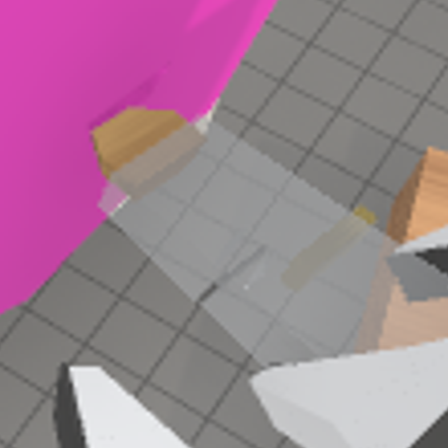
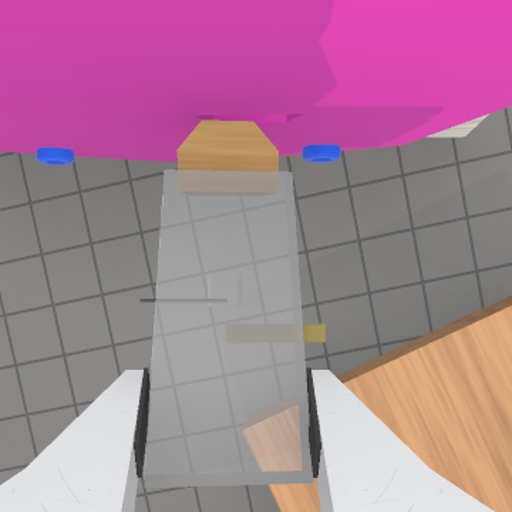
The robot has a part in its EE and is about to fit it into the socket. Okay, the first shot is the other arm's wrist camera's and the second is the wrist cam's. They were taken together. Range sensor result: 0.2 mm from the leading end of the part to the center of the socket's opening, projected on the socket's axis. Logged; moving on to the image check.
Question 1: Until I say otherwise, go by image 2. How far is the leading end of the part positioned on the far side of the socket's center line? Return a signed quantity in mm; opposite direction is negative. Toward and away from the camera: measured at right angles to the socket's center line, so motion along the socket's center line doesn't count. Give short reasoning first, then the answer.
Image 2: tip at [226, 122], socket at [248, 118]
Image 1: tip at [107, 125], socket at [125, 105]
Let g be the gap along the axis, d the offset away from image 2's camera, and s the offset to the right in image 2
s ≈ -3.3 mm
In image 2 it looks 0.5 mm out along the axis: 0.97 g + 0.22 d = 0.5
In image 1 it looks 3.5 mm across the axis (down is positive): 0.65 d - 0.76 s = 3.5
Solving: g = 0.2 mm, d = 1.5 mm
Answer: 1.5

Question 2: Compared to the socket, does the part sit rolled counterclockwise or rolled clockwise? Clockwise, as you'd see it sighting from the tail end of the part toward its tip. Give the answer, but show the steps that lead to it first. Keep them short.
Across its tip, its midline runs from [201, 121] to [251, 123]
Matched to the socket, that would run from [201, 122] to [252, 121]
So it's rolled about 11° clockwise
Answer: Clockwise

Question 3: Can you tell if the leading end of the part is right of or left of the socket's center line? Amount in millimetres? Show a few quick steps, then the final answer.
Tip at [226, 122], socket at [248, 118]
Gap along the axis ≈ 0.2 mm
Pushed straight in, it lands at [226, 121]
Its miss has a component of 21.6 px left
Scale that way ≈ 6.58 px/mm
Offset = 21.6 / 6.58 = 3.3 mm
Answer: 3.3 mm left
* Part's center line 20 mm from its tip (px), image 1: [221, 216]
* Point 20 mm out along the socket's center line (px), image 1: [239, 195]
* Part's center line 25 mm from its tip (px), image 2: [226, 286]
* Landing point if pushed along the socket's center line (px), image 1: [106, 124]

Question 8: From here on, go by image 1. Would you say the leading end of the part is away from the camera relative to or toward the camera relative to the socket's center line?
Toward

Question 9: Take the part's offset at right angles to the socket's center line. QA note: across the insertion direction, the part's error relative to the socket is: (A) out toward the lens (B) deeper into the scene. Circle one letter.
A
